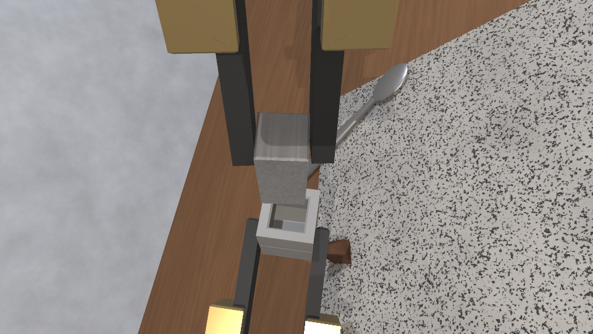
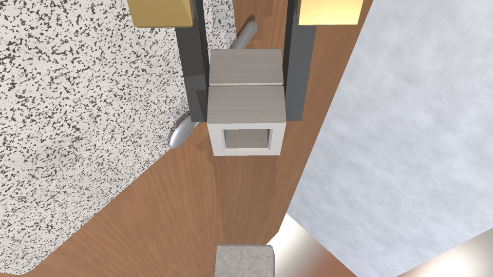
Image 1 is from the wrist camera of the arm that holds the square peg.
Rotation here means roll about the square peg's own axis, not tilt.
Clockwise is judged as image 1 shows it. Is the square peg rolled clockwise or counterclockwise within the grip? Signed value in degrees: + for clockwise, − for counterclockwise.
4
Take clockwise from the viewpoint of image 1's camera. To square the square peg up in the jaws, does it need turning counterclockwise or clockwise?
Counterclockwise
